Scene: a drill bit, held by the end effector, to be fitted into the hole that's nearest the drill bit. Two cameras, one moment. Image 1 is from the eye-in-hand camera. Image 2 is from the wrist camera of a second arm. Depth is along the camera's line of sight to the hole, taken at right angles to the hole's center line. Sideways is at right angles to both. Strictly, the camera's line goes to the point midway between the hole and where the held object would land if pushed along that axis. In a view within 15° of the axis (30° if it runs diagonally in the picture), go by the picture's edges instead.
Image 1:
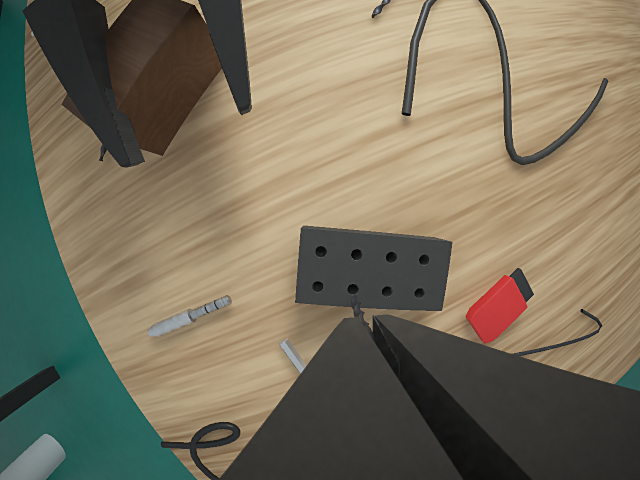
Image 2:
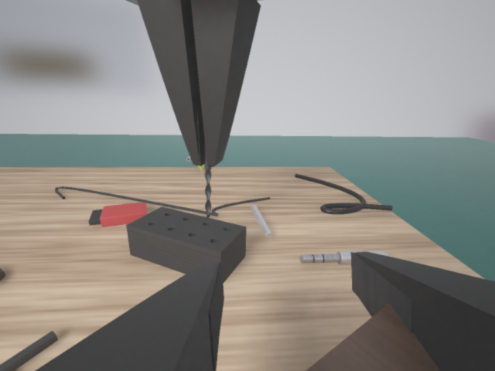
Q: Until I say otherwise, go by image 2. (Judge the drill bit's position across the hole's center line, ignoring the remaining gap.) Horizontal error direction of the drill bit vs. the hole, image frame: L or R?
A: R
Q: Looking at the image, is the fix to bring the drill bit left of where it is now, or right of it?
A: The fix is to bring it left.
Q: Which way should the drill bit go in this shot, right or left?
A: It should go left.
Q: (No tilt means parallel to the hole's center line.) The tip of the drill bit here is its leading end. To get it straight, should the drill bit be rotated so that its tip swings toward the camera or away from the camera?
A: Away from the camera
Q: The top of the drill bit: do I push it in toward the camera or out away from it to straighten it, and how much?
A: In toward the camera, 2 degrees
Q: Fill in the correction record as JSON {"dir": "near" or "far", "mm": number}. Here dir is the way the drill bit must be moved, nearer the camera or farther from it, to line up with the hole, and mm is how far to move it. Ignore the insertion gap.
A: {"dir": "near", "mm": 4}
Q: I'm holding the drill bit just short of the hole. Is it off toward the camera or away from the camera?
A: It's off away from the camera.
